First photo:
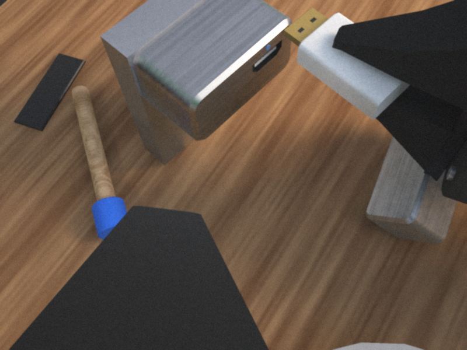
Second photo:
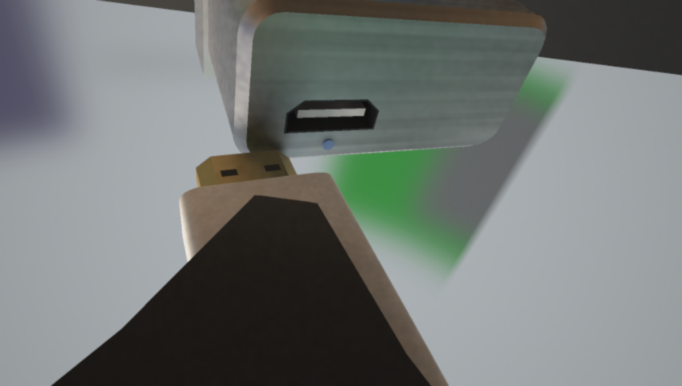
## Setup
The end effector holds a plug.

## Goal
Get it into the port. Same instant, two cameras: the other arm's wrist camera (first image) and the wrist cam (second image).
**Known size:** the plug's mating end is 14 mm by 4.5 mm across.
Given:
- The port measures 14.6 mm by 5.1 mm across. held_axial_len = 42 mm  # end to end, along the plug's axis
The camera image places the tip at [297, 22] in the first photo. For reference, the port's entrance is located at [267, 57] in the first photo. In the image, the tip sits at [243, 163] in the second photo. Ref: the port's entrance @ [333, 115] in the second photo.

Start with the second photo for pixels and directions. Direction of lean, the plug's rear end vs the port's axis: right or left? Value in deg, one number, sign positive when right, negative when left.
2
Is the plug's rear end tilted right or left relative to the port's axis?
right
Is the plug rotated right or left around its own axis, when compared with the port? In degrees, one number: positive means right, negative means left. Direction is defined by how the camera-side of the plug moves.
-1
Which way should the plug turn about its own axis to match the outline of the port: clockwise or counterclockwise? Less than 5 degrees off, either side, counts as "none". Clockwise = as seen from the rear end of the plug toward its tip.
none
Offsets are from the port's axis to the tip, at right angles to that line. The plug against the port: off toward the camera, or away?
away
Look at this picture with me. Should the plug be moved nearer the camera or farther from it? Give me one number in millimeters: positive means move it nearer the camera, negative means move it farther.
+0.7 mm
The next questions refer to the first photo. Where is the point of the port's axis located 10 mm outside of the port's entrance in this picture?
[288, 72]
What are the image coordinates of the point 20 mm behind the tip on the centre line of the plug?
[341, 55]
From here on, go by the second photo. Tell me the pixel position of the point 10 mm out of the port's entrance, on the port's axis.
[357, 157]
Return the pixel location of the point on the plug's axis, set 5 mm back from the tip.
[251, 185]
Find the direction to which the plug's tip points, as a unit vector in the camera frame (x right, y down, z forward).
[-0.38, -0.67, 0.64]
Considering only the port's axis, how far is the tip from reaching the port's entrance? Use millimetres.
1.4 mm
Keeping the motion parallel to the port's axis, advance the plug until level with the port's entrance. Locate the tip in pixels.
[242, 157]
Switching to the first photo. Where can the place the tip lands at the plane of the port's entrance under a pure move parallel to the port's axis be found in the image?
[294, 20]
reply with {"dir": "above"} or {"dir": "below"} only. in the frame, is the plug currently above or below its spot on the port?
{"dir": "above"}
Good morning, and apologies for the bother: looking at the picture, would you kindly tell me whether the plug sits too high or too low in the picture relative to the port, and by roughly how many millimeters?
Too high, by 15.3 mm
